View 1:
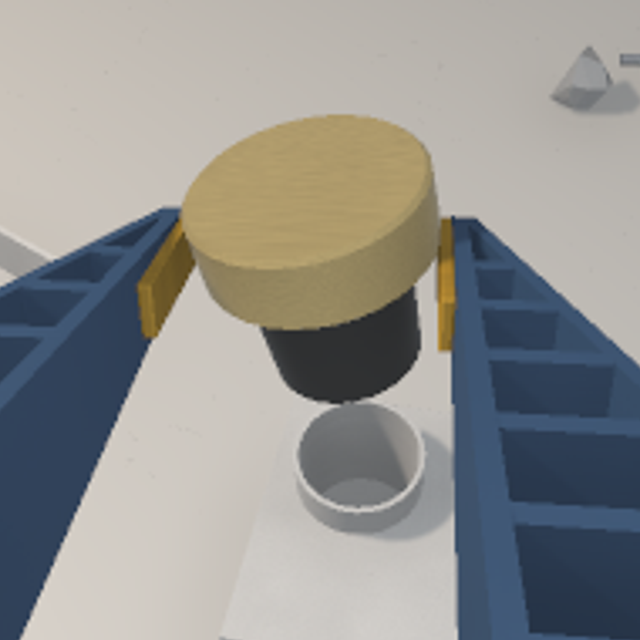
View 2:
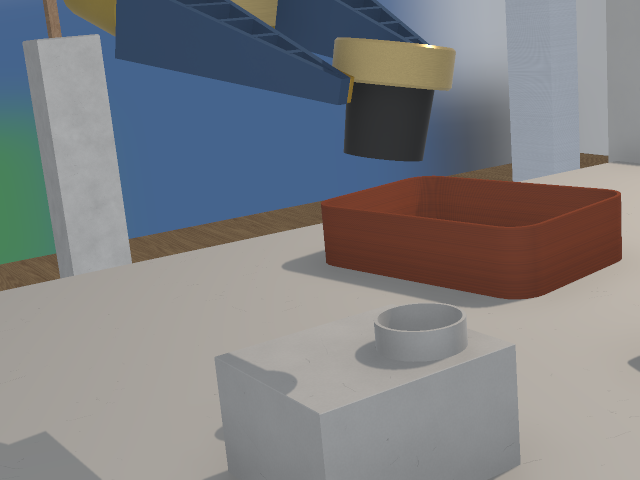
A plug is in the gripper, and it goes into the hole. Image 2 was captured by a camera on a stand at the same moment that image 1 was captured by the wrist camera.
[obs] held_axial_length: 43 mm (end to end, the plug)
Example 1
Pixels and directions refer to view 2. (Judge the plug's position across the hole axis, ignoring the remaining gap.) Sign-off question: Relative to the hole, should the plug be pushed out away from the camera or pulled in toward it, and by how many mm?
In toward the camera, 10 mm
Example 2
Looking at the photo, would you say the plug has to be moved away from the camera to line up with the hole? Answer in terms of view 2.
No
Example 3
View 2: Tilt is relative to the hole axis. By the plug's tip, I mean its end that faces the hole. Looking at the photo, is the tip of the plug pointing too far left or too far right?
It's pointing too far left.
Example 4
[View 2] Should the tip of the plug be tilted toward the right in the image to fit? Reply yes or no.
yes
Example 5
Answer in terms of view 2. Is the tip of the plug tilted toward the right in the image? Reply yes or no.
no
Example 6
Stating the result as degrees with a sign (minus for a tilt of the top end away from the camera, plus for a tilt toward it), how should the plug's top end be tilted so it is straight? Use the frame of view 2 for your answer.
+3.4°
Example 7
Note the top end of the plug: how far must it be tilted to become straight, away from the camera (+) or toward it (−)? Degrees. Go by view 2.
-3.4°
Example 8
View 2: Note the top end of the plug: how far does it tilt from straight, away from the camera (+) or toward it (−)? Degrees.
3.4°
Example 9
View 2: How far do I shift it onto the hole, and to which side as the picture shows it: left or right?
10 mm to the right
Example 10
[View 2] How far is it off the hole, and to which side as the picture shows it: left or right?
10 mm to the left
